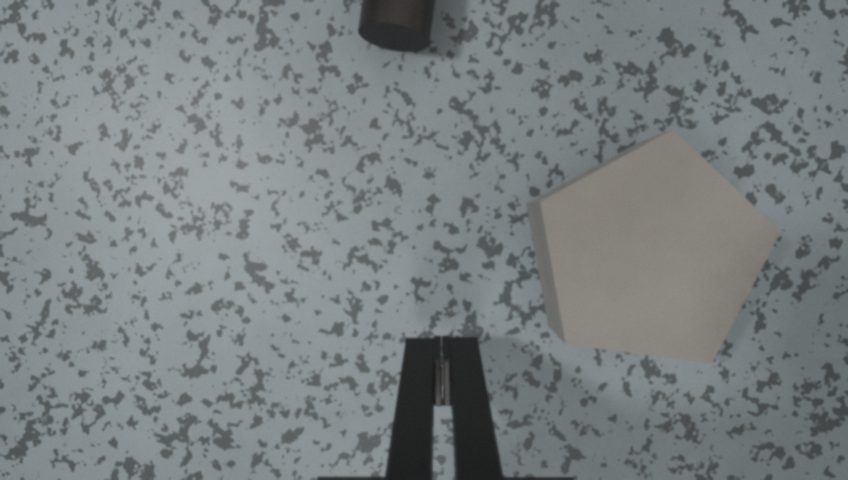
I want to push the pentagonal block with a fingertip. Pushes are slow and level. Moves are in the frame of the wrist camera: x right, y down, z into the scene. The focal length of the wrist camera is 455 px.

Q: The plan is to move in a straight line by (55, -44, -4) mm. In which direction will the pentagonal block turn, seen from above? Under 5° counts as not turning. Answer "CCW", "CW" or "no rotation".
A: CW
